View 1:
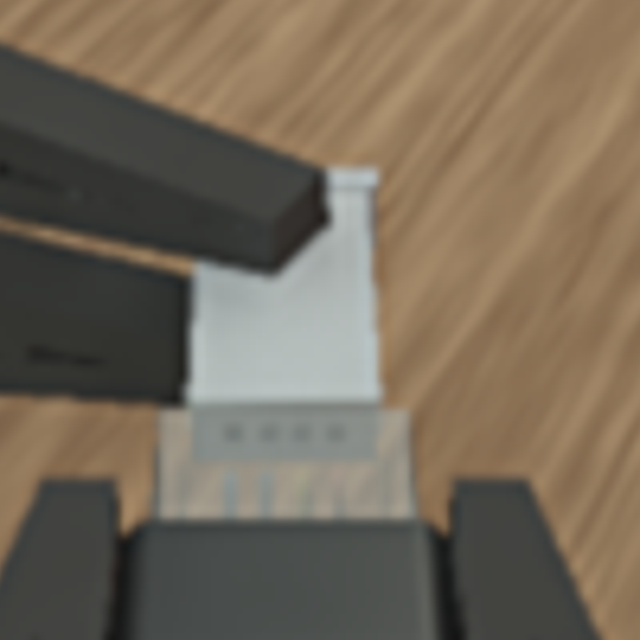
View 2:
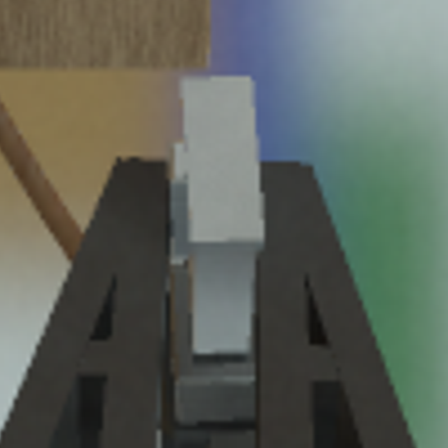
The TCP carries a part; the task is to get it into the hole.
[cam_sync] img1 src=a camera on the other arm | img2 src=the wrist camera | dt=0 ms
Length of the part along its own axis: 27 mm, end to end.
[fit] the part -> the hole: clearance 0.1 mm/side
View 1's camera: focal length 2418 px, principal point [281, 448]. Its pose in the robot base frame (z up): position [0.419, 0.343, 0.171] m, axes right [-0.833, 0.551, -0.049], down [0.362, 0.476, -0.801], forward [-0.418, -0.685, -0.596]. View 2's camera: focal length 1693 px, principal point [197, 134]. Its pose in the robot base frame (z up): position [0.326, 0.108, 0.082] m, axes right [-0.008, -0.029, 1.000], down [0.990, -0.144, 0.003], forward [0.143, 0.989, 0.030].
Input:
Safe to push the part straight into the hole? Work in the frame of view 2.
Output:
Yes. It's lined up and straight, so slide it straight in.

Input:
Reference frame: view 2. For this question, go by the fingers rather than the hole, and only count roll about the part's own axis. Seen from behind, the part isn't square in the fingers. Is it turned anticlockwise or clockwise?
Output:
anticlockwise

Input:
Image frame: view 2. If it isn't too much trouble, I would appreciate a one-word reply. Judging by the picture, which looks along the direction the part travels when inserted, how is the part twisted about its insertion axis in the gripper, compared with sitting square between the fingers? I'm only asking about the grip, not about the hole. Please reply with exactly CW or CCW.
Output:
CCW
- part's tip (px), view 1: [284, 434]
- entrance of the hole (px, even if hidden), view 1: [284, 460]
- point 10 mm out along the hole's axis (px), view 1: [284, 365]
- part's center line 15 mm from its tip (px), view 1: [284, 299]
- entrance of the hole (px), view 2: [216, 301]
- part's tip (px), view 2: [216, 290]
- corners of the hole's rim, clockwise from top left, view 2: [185, 241], [239, 238], [248, 362], [192, 365]
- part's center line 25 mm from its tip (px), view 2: [221, 170]
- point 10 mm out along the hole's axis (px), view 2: [217, 259]
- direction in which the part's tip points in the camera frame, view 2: [0.00, 0.42, 0.91]
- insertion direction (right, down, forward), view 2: [0.00, 0.43, 0.91]
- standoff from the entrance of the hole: 2.6 mm
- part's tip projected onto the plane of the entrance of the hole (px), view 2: [216, 301]
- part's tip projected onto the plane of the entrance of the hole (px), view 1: [284, 460]

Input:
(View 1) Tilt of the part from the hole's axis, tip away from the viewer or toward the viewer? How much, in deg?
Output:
0.0 degrees
